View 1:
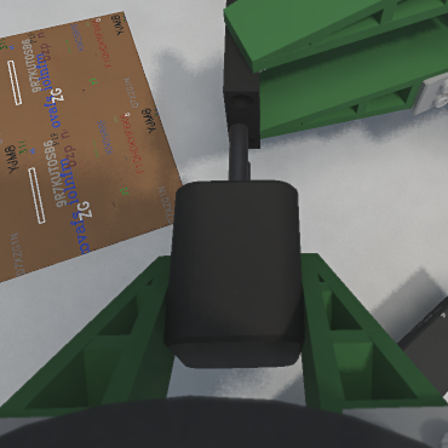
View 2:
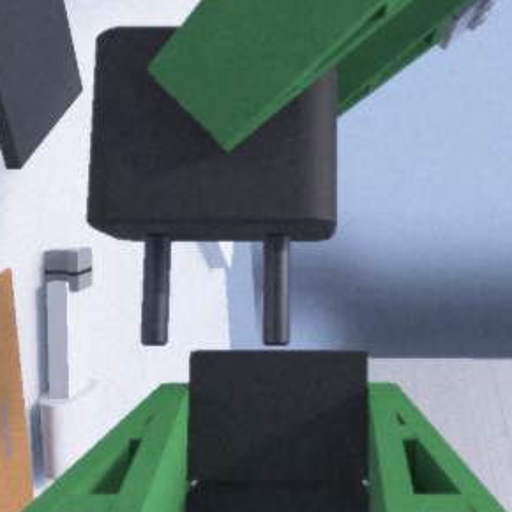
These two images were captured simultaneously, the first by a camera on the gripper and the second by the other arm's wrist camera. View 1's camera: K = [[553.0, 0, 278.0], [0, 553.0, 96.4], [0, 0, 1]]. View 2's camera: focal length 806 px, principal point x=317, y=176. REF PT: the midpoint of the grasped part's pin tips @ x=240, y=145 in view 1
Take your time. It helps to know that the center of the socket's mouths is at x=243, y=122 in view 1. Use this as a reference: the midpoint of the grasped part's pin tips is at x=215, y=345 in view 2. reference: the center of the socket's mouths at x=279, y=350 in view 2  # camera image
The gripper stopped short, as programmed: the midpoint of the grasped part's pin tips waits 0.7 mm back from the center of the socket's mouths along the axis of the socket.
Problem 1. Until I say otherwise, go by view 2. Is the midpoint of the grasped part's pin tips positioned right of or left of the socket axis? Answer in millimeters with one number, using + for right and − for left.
-10.0
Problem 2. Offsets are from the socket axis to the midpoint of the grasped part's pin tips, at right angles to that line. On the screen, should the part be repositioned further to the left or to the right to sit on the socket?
It should be repositioned further to the right.
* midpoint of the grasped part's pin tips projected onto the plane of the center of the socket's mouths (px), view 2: x=214, y=350
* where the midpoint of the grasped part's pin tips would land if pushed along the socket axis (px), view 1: x=240, y=143
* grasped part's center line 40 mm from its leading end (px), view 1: x=238, y=315
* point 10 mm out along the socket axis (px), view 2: x=280, y=285
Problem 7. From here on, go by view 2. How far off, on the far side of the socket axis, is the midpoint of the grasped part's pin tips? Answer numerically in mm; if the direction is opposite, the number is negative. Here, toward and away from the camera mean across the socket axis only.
1.8
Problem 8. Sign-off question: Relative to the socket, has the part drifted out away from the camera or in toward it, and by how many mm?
Out away from the camera, 1.8 mm
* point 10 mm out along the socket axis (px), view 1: x=242, y=161
